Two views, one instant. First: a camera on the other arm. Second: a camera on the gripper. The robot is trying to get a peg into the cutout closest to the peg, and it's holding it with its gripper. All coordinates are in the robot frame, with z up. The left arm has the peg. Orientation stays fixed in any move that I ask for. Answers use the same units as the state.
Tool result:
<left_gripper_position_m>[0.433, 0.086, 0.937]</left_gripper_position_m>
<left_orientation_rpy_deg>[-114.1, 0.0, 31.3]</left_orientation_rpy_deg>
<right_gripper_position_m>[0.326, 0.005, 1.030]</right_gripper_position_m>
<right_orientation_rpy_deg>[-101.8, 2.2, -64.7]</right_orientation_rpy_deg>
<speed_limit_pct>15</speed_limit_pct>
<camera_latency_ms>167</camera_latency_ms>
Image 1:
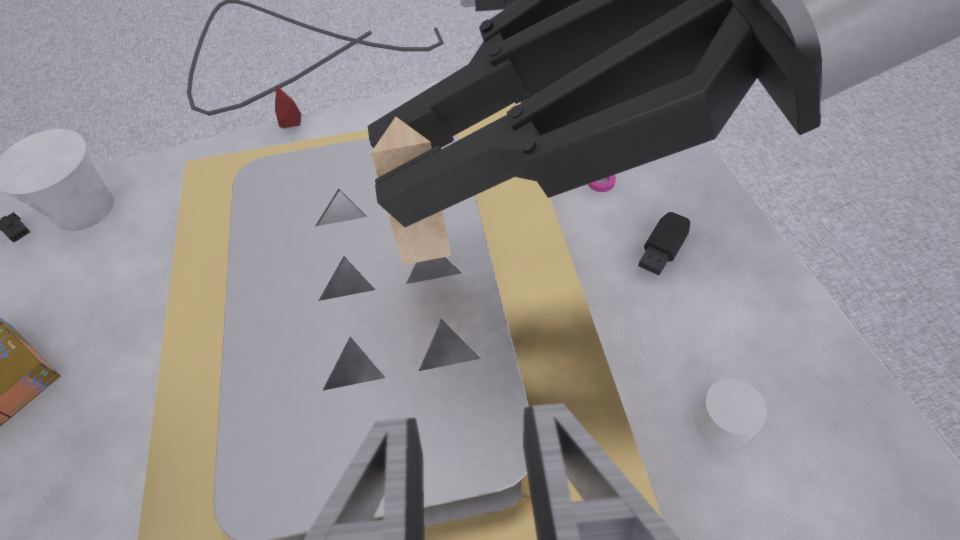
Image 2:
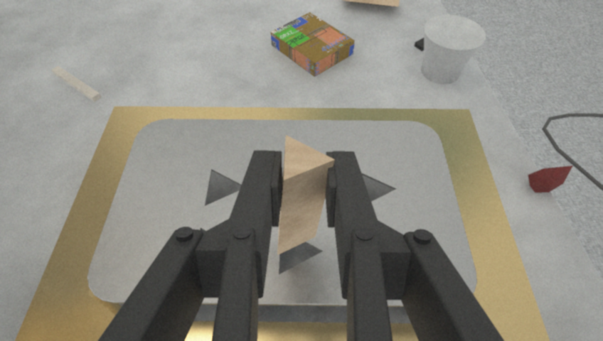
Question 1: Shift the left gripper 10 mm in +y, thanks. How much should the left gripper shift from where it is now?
[0.000, 0.010, 0.000]
